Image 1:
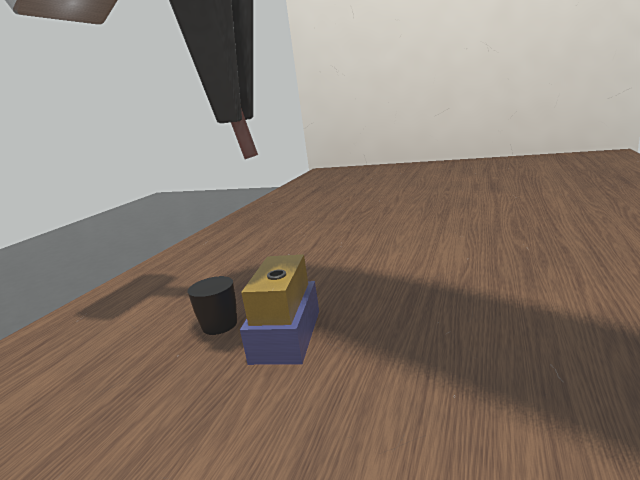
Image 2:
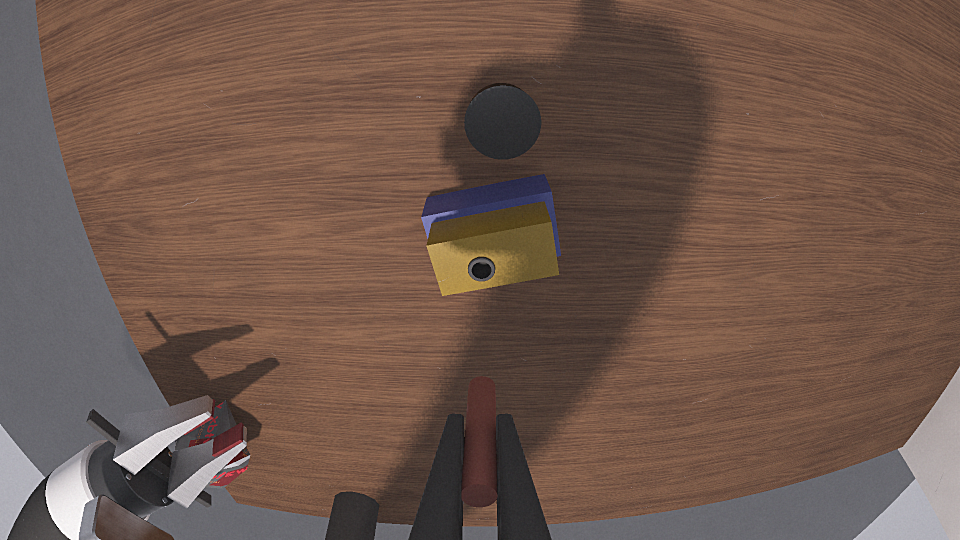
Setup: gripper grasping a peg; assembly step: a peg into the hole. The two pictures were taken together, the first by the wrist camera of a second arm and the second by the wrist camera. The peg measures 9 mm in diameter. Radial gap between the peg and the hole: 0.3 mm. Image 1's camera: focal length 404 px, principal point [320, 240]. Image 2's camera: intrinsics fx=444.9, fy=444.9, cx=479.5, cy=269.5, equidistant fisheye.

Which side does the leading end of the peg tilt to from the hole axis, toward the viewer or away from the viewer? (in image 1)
toward
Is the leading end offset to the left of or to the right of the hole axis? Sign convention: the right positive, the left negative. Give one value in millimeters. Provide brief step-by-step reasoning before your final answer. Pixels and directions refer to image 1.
Leading end at [251, 157], hole at [276, 273]
Gap along the axis ≈ 79.3 mm
Pushed straight in, it lands at [272, 273]
Its miss has a component of 3.8 px to the left
Scale that way ≈ 1.47 px/mm
Offset = 3.8 / 1.47 = 2.6 mm
Final answer: -2.6
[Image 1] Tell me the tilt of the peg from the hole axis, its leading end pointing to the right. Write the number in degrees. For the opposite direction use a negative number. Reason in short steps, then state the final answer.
Leading end at [251, 157]
20 mm back along its center line: [239, 125]
If it were straight, that would be at [245, 124]
The difference has a component of 6.0 px to the left
At about 1.67 px/mm, that's 6.0 / 1.67 = 3.6 mm
Its back end leans asin(3.6 / 20) = 10° that way, so its leading end points to the right
Final answer: 10
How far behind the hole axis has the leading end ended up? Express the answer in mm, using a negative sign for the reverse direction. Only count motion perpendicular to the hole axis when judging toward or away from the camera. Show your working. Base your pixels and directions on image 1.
Image 1: leading end at [251, 157], hole at [276, 273]
Image 2: leading end at [481, 387], hole at [481, 270]
Let g be the gap along the axis, d the offset away from image 1's camera, and s the offset to the right in image 1
s ≈ -2.6 mm
In image 1 it looks 73.6 mm out along the axis: 0.92 g + 0.39 d = 73.6
In image 2 it looks 0.0 mm across the axis (right is positive): 0.86 d + 0.52 s = 0.0
Solving: g = 79.3 mm, d = 1.6 mm
Final answer: 1.6
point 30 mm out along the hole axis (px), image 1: [269, 231]
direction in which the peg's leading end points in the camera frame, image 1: [0.31, 0.91, 0.27]
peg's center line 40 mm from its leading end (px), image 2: [479, 473]
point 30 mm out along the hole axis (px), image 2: [481, 307]
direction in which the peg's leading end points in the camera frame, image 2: [0.02, -0.34, 0.94]
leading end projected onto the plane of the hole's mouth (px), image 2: [481, 265]
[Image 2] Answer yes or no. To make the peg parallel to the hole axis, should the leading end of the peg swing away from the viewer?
no
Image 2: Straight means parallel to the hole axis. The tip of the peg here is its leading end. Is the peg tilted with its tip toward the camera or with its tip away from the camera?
It's tilted 12° with its tip away from the camera.
